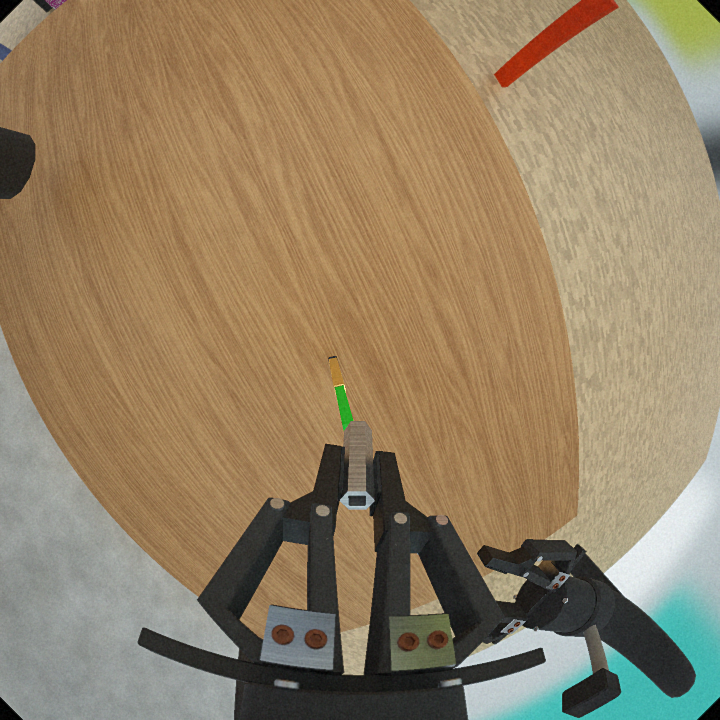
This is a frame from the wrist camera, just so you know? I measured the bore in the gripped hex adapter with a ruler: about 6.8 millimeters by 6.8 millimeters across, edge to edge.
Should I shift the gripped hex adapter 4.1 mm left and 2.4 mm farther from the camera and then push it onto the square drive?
Not yet. Tilt the gripped hex adapter's tail end 11° right and 9° closer to the camera, pivoting on its leading end. Twist it 9° counterclockwise, as seen from its tail end. Then make that move, and guide it straight on.
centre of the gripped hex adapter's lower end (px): (358, 430)
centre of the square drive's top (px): (349, 429)
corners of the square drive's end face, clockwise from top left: (343, 426), (353, 423), (355, 432), (345, 434)
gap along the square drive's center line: 7.4 mm
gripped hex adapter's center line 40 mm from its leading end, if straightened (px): (372, 478)
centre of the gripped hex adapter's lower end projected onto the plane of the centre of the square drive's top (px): (356, 423)
